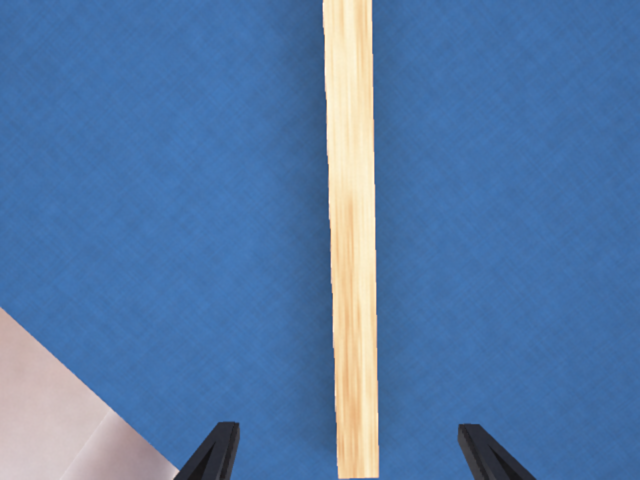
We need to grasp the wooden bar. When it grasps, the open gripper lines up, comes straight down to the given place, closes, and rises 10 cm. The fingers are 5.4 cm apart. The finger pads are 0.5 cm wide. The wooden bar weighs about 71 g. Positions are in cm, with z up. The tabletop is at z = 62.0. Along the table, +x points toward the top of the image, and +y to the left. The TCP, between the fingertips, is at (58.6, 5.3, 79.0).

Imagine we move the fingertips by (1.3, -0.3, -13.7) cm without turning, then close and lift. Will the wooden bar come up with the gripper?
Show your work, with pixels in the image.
Open fingertips: (283, 254) and (396, 255)
Their height above the table: 3.3 cm
Way in: clear.
Between the pads: nothing. They close 1.1 cm short of it.
Answer: No
